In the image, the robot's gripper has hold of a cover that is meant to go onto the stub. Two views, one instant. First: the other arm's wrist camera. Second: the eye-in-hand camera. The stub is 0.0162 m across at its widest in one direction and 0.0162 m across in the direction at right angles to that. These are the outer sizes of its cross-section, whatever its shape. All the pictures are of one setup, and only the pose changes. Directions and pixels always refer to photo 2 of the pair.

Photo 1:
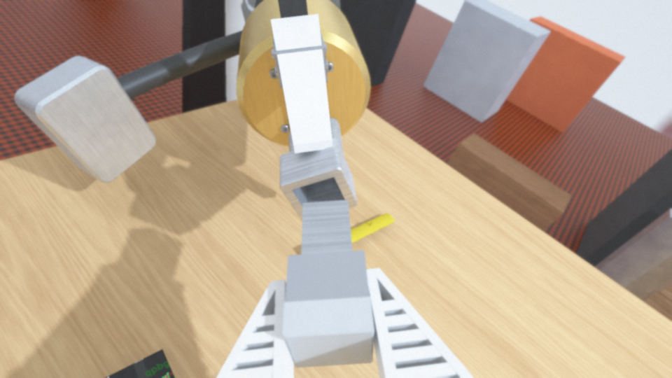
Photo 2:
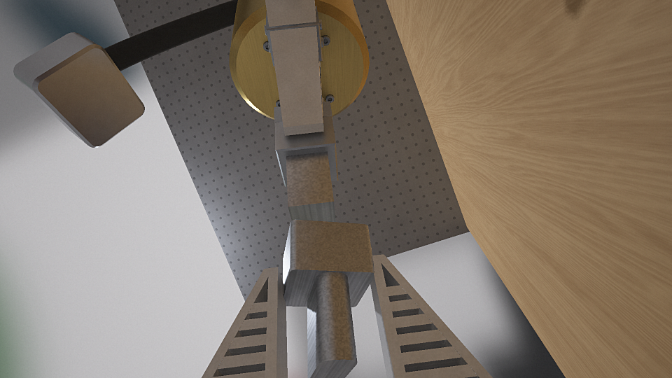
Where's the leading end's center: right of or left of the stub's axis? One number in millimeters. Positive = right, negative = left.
2.9
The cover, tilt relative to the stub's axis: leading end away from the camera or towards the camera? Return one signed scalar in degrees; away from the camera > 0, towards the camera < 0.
3
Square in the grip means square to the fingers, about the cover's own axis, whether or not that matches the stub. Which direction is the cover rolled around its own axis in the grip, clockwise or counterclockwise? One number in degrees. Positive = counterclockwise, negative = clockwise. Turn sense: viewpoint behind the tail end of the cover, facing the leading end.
-15
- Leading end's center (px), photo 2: (323, 242)
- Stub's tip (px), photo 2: (313, 216)
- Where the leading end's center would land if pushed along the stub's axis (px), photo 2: (320, 211)

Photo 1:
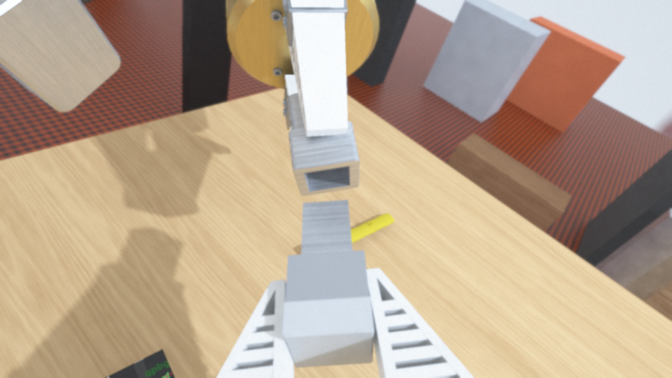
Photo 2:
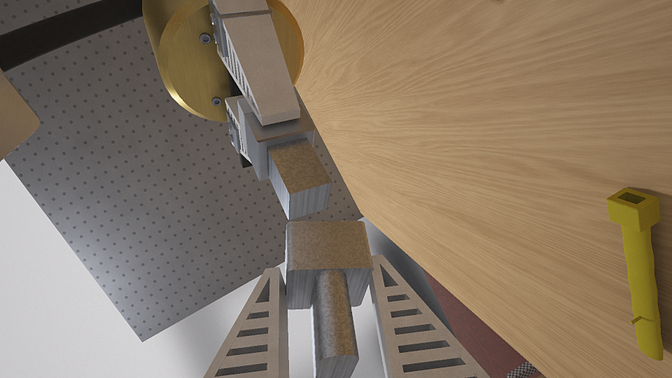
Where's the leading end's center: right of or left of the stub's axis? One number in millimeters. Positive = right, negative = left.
-2.4
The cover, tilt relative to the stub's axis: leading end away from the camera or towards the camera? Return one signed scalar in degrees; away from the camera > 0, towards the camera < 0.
12
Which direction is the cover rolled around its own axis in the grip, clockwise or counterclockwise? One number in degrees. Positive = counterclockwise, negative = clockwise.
-10
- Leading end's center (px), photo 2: (322, 243)
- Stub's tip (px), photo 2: (309, 201)
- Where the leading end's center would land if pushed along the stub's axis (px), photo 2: (304, 205)

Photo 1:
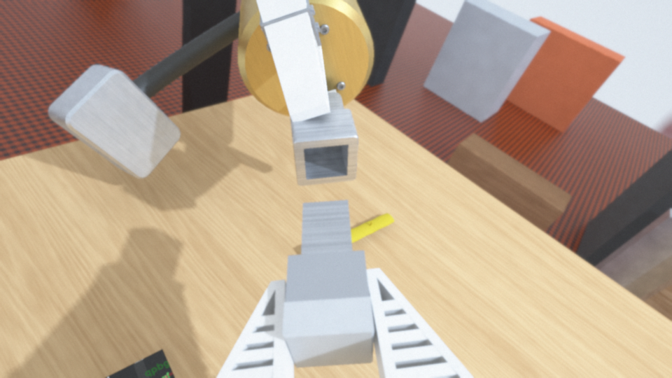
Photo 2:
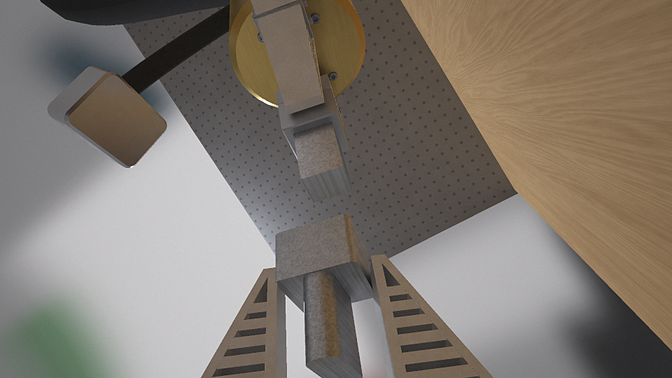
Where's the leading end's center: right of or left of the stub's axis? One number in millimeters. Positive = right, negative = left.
-5.9
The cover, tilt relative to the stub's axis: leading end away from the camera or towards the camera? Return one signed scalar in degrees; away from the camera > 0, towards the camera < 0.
5
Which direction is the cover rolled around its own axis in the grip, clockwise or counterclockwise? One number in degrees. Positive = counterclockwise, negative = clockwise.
15
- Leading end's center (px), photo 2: (323, 243)
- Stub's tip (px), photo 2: (328, 185)
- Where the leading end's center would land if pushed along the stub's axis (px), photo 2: (313, 191)

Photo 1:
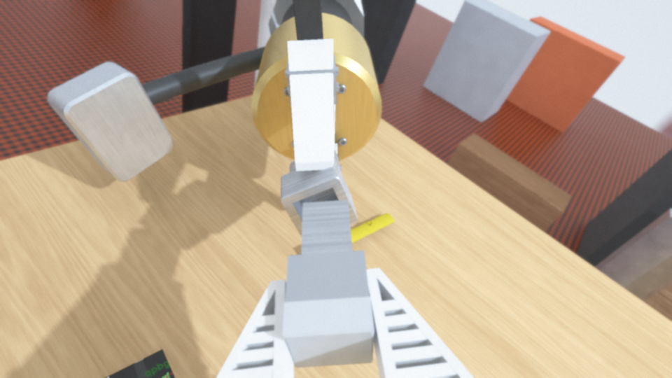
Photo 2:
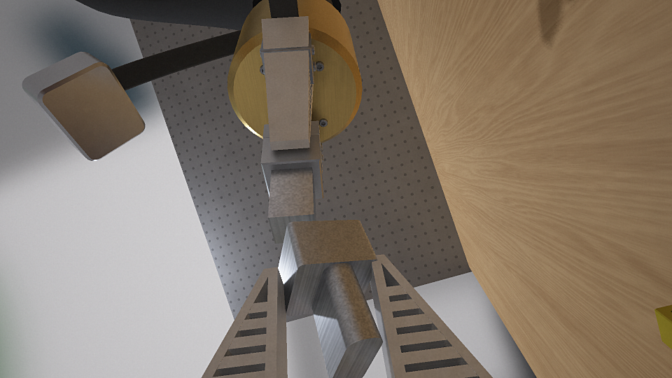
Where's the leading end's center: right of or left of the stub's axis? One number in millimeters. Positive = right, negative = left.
8.7
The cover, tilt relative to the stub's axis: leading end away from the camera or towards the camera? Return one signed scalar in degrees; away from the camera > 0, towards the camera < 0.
7
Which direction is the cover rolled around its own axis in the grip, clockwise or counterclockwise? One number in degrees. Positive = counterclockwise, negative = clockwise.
-18
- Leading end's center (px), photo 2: (318, 246)
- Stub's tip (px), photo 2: (293, 229)
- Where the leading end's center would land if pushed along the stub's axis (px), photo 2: (317, 222)
